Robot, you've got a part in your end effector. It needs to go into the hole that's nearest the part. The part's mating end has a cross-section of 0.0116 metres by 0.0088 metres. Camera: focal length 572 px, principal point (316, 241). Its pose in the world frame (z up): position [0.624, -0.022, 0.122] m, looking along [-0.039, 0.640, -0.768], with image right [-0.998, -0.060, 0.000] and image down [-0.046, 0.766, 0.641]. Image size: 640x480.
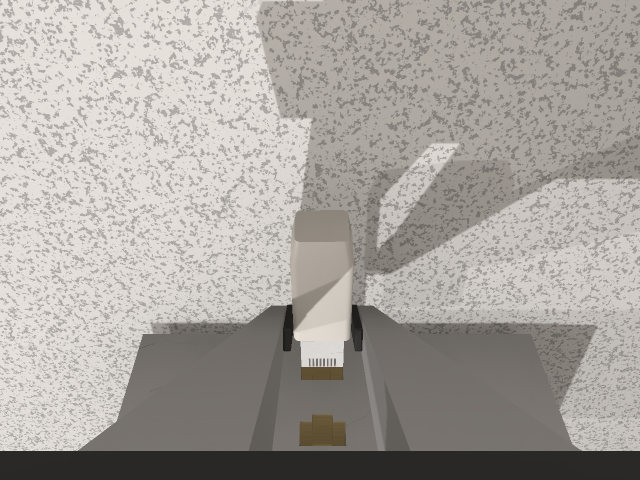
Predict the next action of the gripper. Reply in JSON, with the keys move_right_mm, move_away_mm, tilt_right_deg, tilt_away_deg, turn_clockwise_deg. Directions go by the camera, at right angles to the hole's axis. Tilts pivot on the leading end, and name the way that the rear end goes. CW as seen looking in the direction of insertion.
{"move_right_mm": 0.0, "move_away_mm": 0.0, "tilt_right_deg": 0, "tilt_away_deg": 0, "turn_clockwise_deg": 0}
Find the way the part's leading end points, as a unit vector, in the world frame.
[-0.07, 1.00, 0.00]
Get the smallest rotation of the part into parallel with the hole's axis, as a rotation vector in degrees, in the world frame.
[0, 0, 0]
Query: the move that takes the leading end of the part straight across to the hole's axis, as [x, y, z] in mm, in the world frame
[0.0, 0.0, 0.0]
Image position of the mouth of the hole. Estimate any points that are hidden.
(322, 369)
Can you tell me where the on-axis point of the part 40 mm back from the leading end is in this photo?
(321, 251)
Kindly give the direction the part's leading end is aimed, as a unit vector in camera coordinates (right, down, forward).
[0.01, 0.77, 0.64]
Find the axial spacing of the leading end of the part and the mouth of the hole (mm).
5 mm
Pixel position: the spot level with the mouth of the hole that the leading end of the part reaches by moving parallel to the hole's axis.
(322, 369)
